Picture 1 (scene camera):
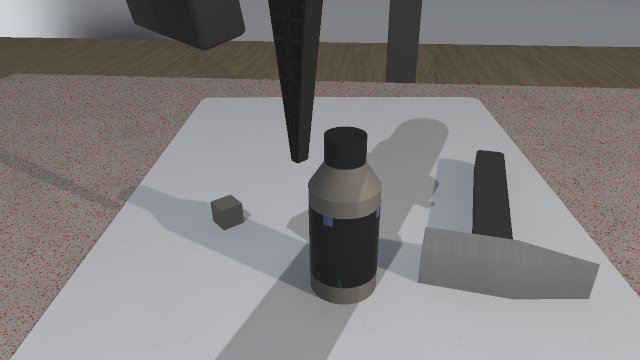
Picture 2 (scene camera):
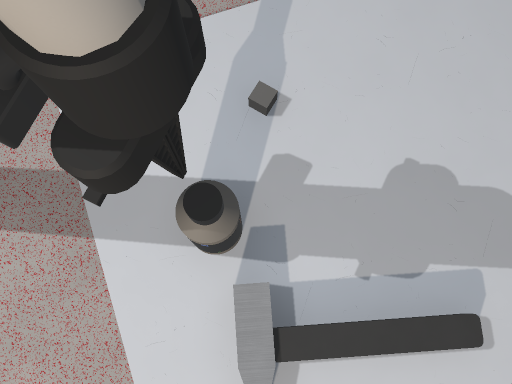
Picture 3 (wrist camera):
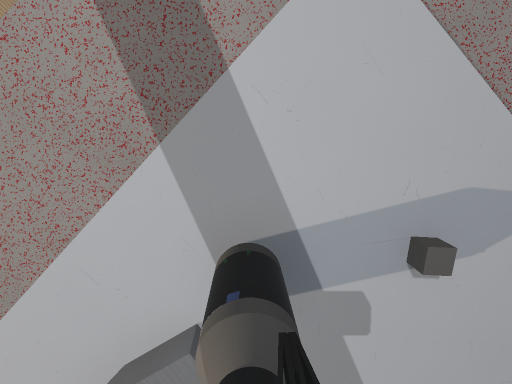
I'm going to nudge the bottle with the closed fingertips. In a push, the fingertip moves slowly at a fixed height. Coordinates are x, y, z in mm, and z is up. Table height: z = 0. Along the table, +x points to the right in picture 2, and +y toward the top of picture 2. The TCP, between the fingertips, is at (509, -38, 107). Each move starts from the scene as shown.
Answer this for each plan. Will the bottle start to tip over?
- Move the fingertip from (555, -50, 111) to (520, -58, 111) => Yes.
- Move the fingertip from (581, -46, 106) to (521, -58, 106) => Yes.
